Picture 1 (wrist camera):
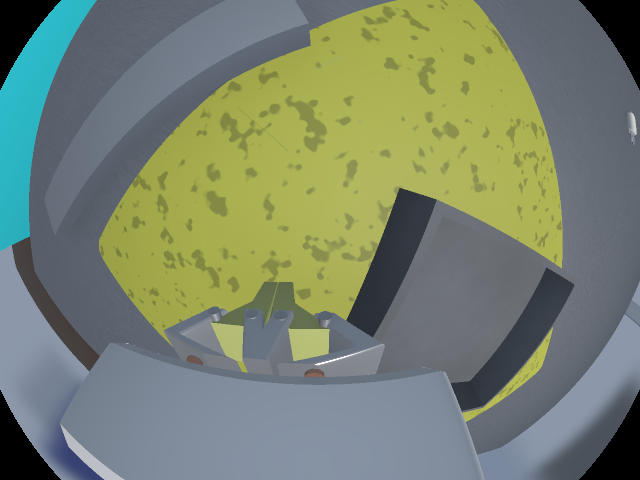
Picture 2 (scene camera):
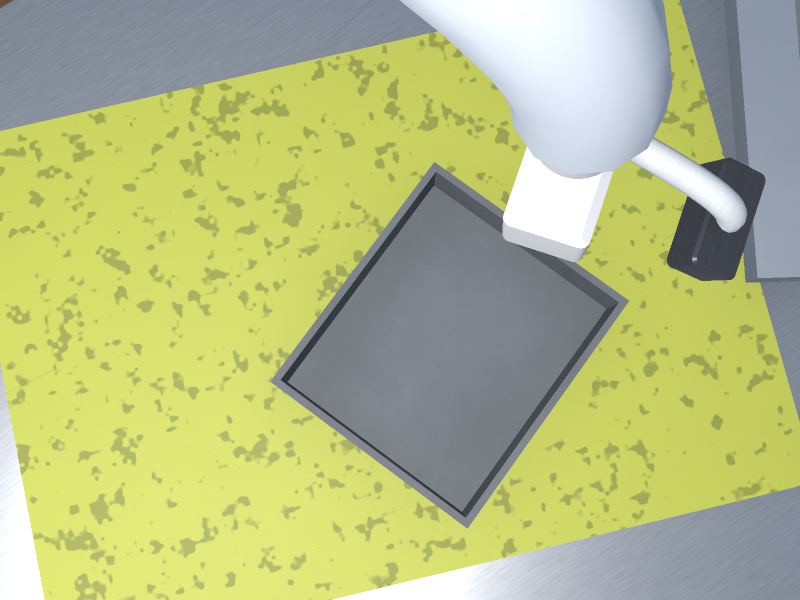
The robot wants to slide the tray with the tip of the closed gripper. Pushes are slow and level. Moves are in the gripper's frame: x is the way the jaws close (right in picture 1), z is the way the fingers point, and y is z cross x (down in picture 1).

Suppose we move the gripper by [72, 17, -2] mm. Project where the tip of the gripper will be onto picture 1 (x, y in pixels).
[420, 323]

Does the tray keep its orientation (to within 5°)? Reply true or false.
true

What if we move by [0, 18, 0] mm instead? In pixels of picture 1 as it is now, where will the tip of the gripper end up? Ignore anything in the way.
[285, 328]
